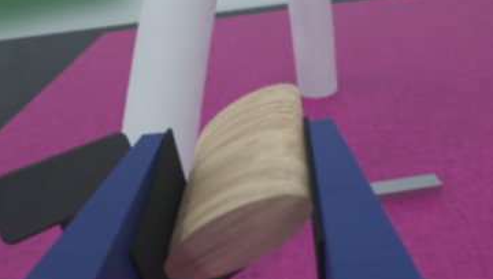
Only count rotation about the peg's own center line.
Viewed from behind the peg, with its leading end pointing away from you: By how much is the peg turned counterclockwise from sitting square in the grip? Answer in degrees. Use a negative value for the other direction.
+30

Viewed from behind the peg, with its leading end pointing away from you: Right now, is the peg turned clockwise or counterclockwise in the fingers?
counterclockwise

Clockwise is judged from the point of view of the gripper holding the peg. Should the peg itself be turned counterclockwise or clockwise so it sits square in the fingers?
clockwise
